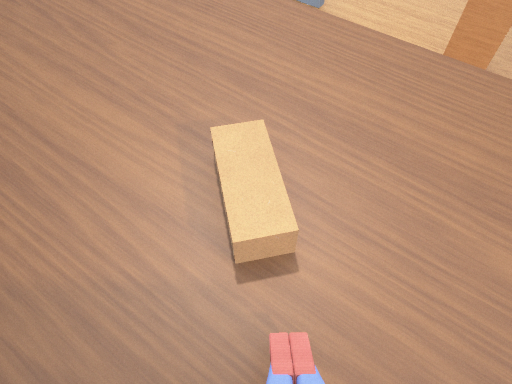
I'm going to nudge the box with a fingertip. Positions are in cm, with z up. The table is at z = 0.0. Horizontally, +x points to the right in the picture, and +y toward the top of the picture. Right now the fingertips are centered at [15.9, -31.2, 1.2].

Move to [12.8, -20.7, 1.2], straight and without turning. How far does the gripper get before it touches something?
About 4.0 cm

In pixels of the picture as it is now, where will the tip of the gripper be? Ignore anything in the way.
[225, 150]

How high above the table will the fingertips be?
1.2 cm

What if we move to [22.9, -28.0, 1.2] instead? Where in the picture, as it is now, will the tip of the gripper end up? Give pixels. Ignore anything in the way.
[433, 266]

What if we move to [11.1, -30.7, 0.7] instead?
[175, 331]

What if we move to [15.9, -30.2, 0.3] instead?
[285, 321]

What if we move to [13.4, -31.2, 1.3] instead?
[227, 338]
